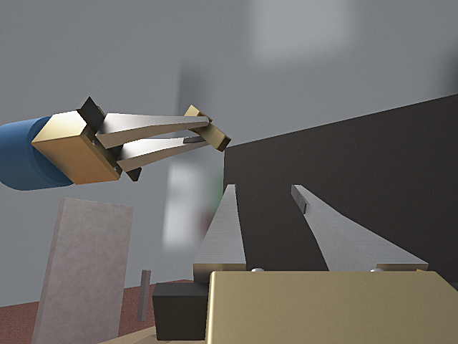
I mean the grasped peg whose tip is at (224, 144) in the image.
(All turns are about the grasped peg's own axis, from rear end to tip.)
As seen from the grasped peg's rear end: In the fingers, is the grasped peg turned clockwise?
yes
